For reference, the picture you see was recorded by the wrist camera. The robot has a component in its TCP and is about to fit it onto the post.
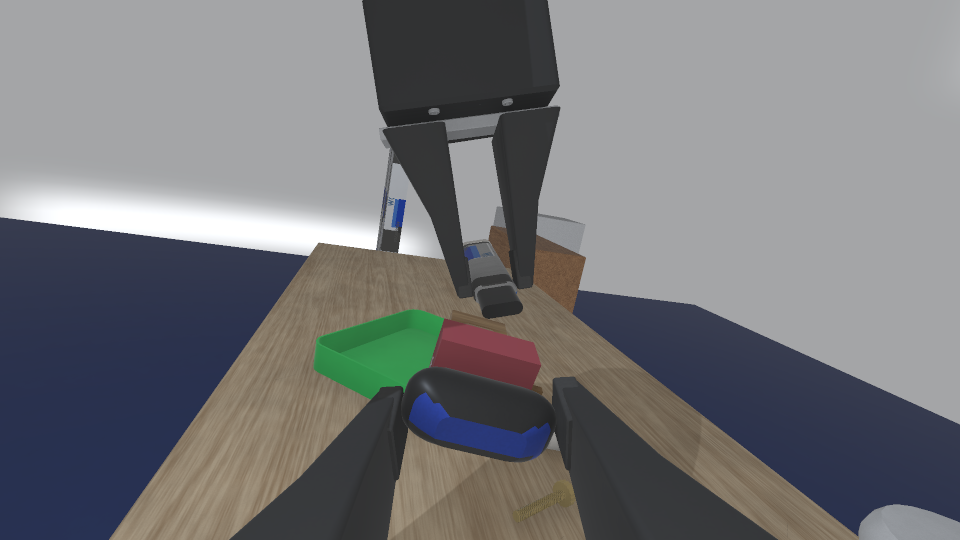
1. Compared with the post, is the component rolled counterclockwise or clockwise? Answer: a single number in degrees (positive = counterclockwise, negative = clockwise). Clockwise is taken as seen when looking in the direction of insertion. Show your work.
Across its leading end, its midline runs from (448, 321) to (501, 335)
Matched to the post, that would run from (447, 331) to (502, 324)
So it's rolled about 25° clockwise
Answer: -25
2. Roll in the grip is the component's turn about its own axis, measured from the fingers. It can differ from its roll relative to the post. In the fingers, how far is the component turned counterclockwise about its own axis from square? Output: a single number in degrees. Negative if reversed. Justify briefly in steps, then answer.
Across its leading end, its midline runs from (448, 321) to (501, 335)
Square in the fingers, that would run from (447, 329) to (503, 326)
So it's rolled about 20° clockwise
Answer: -20
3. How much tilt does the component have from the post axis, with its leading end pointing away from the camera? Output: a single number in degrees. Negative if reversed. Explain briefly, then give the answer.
If it were straight, the component would be seen about 25° from end-on
It's seen about 27° from end-on
Its tail end leans 27 - 25 = 2° farther from the camera, so its leading end points closer to the camera
Answer: -2
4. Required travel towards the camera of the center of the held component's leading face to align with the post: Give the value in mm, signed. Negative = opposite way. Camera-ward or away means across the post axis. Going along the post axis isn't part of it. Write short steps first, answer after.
Leading end at (475, 328), post at (502, 309)
Gap along the axis ≈ 7.5 mm
Pushed straight on, it lands at (473, 321)
Its miss has a component of 2.2 px farther from the camera
Scale that way ≈ 2.05 px/mm
Offset = 2.2 / 2.05 = 1.1 mm
Answer: 1.1
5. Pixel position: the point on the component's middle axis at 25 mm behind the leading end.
(476, 358)
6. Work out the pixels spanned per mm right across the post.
2.2
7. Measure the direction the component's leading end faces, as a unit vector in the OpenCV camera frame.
[-0.03, -0.32, 0.95]
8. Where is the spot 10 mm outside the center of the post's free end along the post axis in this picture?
(506, 318)
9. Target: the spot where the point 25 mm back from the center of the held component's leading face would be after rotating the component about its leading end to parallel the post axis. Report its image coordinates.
(481, 355)
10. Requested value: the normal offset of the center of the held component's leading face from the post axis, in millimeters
14.0
